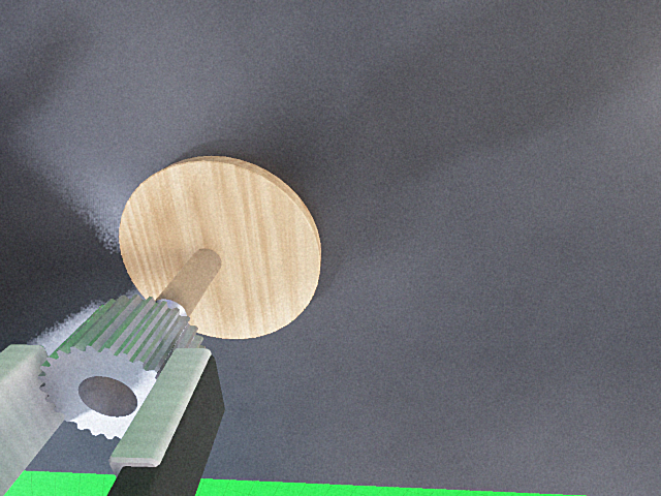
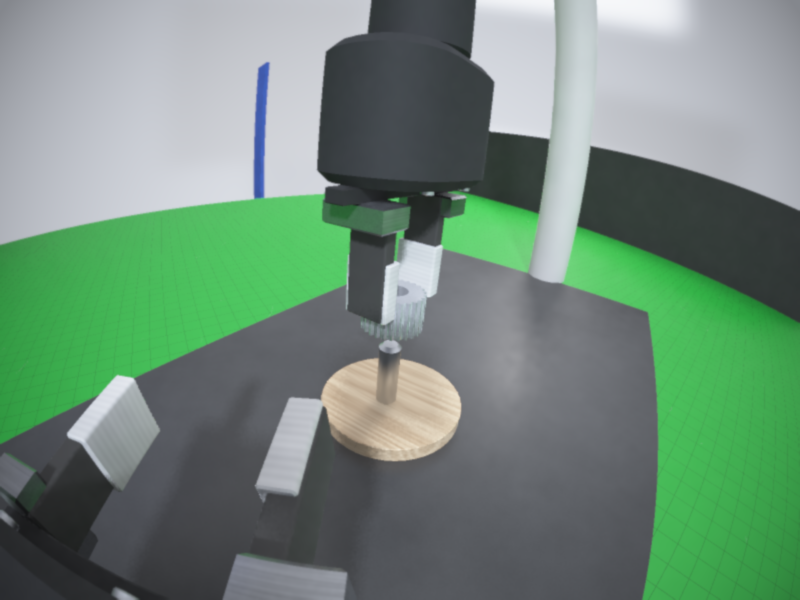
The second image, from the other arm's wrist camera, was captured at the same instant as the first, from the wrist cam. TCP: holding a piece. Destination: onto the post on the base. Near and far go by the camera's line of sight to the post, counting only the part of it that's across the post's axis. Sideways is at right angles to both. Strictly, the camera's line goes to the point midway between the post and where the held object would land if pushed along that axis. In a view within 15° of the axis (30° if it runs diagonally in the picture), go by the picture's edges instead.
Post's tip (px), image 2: (390, 343)
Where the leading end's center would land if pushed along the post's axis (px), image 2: (390, 343)
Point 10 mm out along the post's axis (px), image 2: (392, 327)
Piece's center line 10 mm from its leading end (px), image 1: (129, 367)
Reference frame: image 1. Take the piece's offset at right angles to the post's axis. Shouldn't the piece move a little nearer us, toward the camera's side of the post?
No
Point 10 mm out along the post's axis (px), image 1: (149, 340)
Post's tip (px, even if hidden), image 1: (165, 318)
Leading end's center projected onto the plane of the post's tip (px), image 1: (166, 316)
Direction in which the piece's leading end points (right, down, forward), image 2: [-0.09, 0.90, 0.42]
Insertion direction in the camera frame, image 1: [0.04, -0.45, 0.89]
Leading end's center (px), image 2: (391, 325)
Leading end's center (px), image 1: (149, 340)
